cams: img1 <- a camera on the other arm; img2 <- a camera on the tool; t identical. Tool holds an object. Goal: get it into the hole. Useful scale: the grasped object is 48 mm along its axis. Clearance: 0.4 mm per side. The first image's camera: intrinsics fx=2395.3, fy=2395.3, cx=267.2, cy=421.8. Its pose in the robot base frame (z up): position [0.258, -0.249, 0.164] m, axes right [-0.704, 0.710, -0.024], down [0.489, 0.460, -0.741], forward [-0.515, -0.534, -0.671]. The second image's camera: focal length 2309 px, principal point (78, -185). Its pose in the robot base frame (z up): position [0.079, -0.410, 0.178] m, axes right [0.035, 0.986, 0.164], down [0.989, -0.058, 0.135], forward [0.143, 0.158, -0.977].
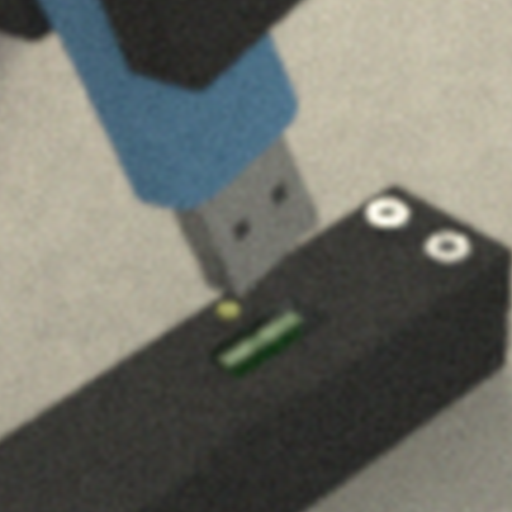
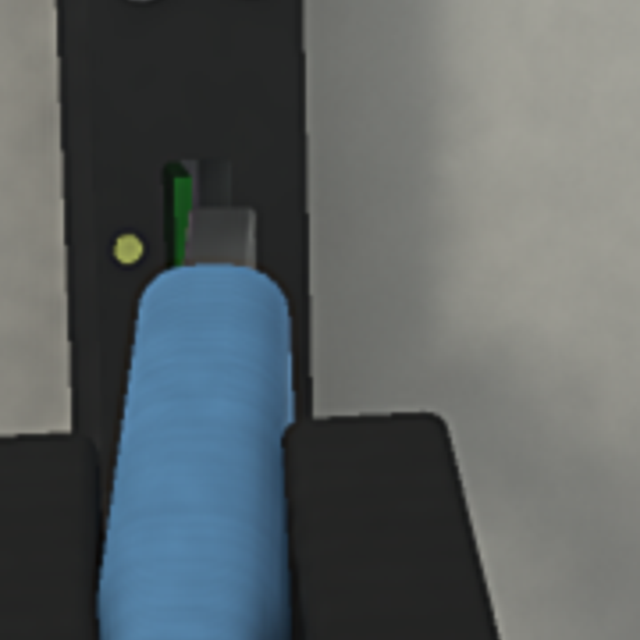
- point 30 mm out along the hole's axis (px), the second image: (303, 395)
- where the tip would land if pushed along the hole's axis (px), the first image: (267, 334)
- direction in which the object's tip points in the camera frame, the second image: [0.10, -0.33, 0.94]
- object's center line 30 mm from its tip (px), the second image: (204, 550)
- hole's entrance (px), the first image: (267, 336)
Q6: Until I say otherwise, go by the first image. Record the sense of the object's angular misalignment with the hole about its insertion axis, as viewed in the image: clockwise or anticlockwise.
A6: anticlockwise
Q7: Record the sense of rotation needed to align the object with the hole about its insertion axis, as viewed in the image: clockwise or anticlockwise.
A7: clockwise
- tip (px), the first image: (265, 255)
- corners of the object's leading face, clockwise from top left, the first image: (207, 290), (289, 212), (322, 220), (240, 299)
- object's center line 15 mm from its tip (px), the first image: (207, 126)
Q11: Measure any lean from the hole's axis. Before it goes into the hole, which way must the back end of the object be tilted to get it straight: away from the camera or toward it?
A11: The back end must be tilted 4° toward the camera.
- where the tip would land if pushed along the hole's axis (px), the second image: (196, 239)
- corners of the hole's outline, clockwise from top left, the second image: (161, 162), (230, 156), (234, 320), (167, 326)
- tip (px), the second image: (225, 282)
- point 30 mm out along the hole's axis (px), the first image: (259, 74)
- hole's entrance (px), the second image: (198, 241)
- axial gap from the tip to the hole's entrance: 10 mm
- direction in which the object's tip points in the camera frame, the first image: [0.35, 0.73, 0.59]
